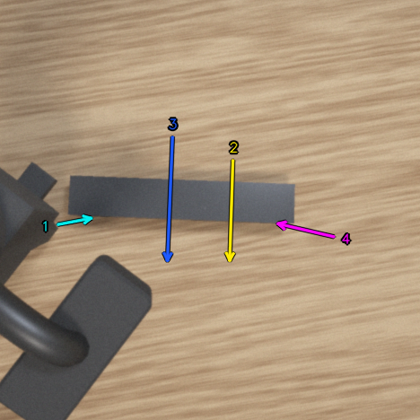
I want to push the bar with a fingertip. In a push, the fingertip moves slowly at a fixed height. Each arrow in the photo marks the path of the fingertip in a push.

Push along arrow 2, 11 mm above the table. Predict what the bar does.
It slides, and turns clockwise by about 40° (seen from above).

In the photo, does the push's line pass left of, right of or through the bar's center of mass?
Right of it

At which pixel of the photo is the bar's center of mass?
(181, 200)

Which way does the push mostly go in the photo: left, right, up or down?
down

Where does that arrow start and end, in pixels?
From (232, 160) to (229, 260)
